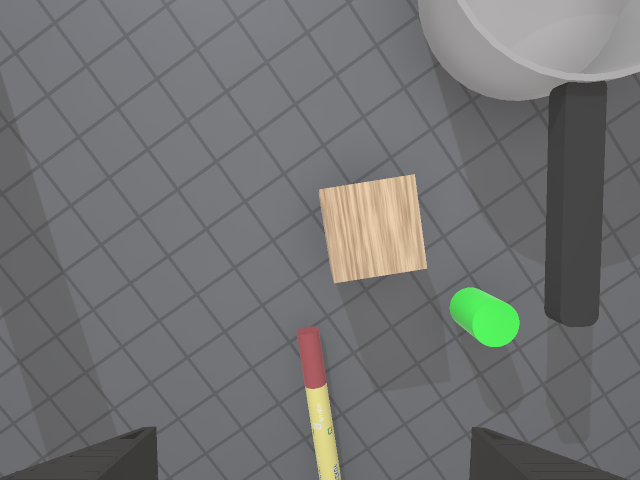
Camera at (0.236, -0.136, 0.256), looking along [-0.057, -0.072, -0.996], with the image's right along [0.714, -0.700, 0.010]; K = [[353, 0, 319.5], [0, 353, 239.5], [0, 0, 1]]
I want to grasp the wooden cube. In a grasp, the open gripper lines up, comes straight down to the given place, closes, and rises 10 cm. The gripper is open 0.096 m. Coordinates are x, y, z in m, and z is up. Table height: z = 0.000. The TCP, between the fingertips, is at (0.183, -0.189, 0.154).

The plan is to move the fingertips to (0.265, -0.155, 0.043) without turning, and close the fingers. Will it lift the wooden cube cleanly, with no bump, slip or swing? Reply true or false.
true

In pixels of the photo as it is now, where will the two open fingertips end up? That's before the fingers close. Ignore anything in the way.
(292, 195) and (451, 196)

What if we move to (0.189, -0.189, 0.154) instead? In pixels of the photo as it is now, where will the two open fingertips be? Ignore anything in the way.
(170, 440) and (484, 440)

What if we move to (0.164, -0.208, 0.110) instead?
(203, 440) and (423, 440)

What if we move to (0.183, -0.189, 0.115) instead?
(199, 388) and (429, 388)

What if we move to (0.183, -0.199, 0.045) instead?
(248, 340) and (403, 340)

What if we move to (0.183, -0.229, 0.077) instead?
(277, 402) and (457, 403)

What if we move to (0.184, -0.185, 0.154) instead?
(147, 443) and (461, 443)
